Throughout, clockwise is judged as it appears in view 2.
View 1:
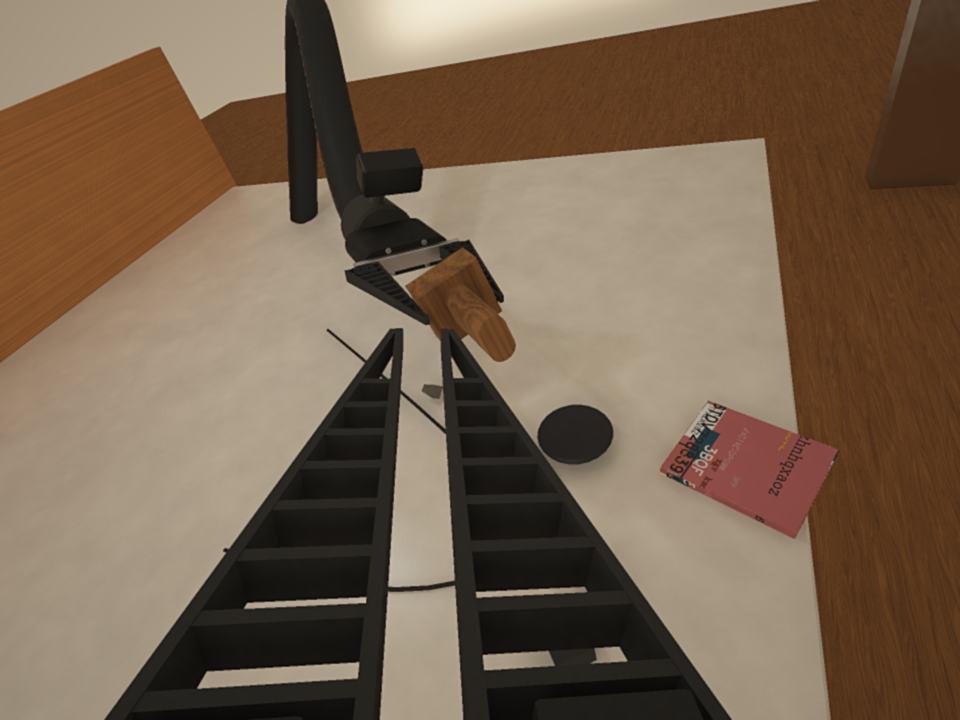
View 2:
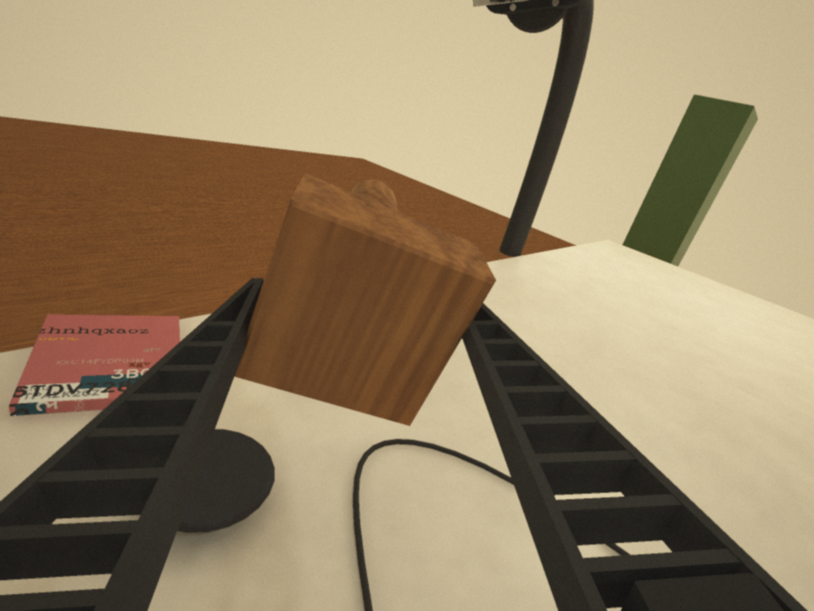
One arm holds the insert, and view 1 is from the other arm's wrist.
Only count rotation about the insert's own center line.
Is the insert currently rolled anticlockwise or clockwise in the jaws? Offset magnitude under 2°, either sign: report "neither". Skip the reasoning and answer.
clockwise
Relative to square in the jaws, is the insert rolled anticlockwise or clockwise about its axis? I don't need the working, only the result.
clockwise
